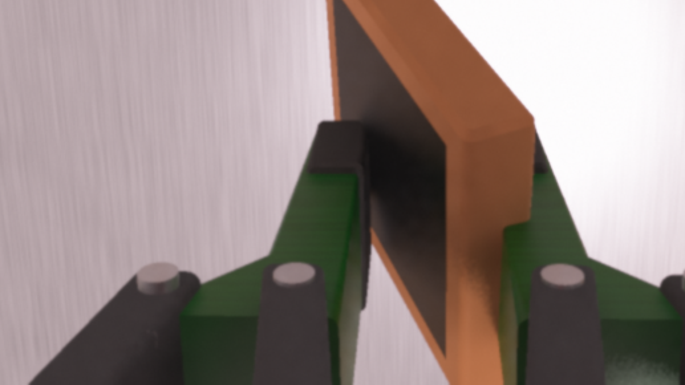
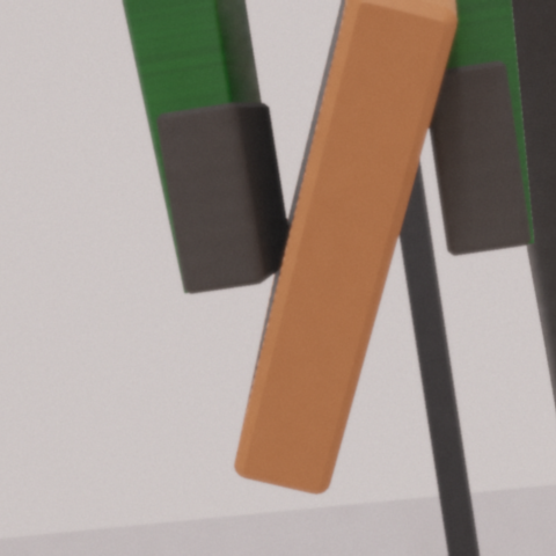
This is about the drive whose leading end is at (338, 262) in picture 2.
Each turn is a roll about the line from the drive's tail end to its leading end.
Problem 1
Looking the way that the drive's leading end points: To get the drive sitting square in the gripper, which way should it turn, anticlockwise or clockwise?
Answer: clockwise

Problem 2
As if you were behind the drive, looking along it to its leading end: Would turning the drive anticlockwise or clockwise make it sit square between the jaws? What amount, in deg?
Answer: 24° clockwise

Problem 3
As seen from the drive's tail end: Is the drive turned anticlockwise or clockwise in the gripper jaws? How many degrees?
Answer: 24° anticlockwise
